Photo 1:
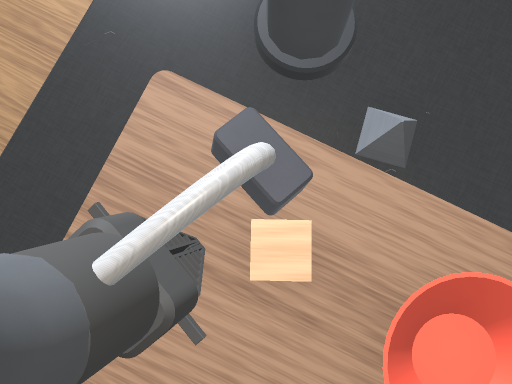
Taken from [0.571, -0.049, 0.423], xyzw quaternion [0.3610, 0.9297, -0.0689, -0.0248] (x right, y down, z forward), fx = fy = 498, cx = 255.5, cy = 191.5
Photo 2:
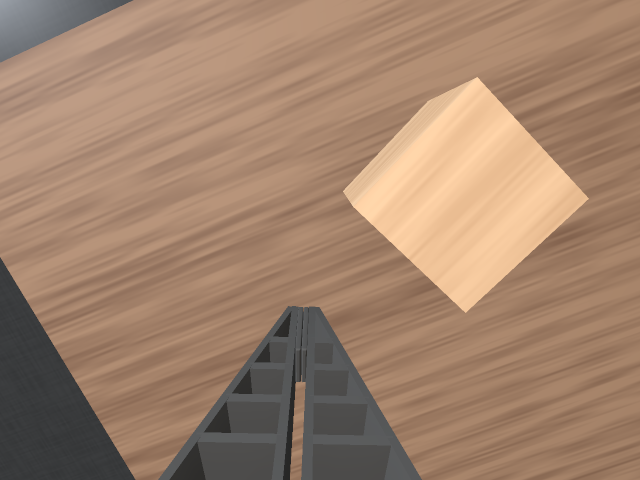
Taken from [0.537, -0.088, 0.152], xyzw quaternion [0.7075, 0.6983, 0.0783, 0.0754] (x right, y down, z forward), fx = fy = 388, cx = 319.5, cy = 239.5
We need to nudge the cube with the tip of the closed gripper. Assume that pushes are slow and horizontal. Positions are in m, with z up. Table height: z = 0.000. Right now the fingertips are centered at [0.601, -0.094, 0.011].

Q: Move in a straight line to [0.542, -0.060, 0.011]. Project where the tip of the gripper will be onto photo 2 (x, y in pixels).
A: [394, 168]

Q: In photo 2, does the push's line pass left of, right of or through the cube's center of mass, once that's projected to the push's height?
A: Left of it

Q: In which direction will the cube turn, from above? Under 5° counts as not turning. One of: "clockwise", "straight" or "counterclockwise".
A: clockwise
